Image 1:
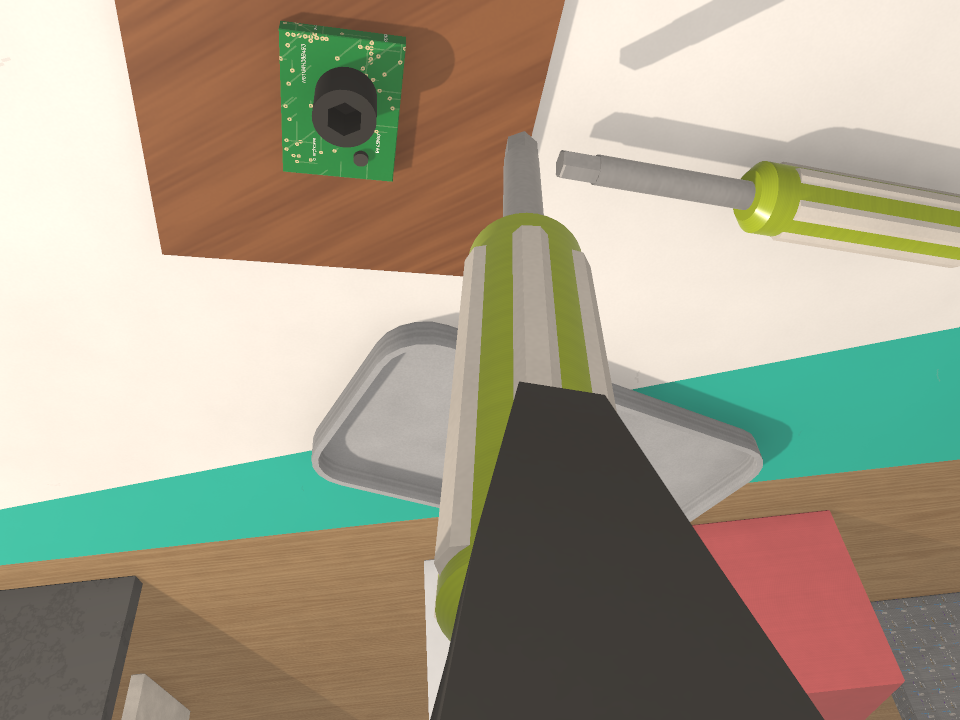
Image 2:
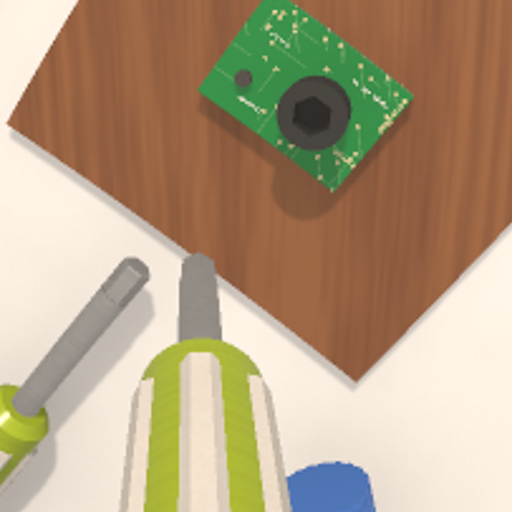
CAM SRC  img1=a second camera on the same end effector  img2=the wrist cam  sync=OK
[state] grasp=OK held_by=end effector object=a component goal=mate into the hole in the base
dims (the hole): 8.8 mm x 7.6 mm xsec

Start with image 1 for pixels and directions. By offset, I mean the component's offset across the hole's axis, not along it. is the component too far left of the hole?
no
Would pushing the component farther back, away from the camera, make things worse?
Yes
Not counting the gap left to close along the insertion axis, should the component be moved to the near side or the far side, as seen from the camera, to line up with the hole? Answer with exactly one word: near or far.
near
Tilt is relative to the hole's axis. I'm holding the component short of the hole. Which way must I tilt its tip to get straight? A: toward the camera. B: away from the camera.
A
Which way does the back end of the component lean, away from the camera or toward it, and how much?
Toward the camera, 12.8 degrees.
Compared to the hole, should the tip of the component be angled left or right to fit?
Left.
